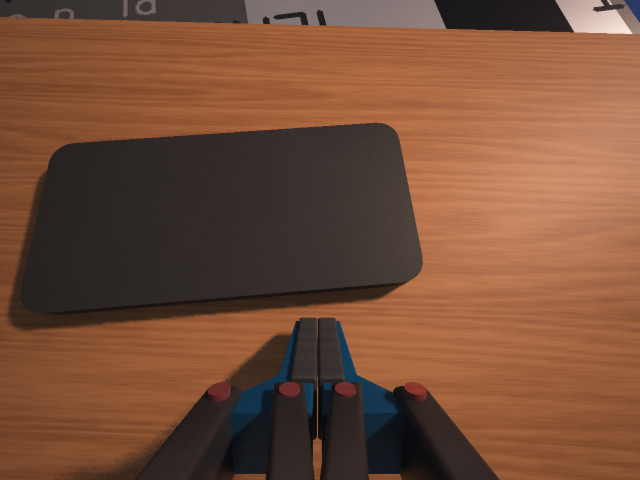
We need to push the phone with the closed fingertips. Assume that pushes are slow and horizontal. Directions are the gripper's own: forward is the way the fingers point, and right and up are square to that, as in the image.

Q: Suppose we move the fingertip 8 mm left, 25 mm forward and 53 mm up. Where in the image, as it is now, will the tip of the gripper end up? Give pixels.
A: [300, 194]

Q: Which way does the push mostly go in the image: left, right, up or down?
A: up

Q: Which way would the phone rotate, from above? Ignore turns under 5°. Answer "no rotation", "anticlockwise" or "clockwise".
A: anticlockwise
